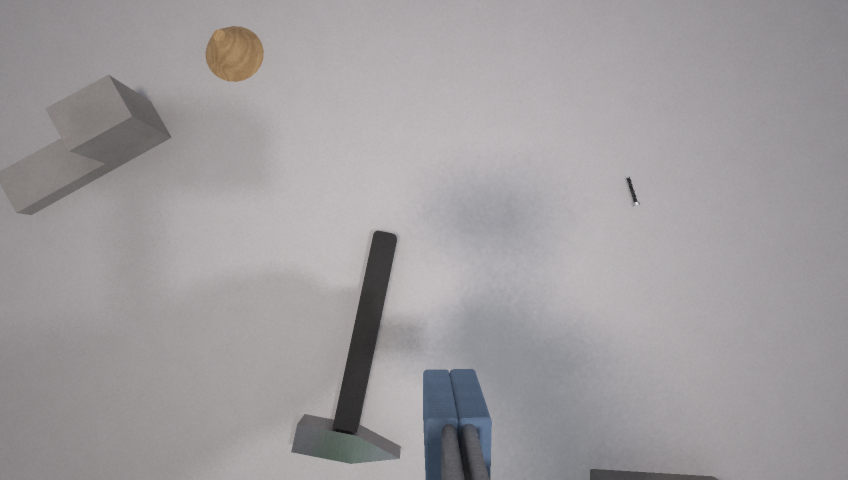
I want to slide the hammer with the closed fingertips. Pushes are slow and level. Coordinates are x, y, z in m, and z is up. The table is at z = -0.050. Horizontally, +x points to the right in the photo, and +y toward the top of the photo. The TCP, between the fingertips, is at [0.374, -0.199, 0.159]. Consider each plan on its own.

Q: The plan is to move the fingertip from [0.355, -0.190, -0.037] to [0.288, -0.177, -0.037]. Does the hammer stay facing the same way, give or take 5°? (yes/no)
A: no

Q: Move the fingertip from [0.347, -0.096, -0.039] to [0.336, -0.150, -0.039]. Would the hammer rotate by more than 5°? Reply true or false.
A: false

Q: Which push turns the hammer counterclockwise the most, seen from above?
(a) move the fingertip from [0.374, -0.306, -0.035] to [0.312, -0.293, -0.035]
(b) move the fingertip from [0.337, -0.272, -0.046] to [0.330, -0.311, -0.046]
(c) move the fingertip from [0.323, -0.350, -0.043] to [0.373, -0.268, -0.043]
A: (c)
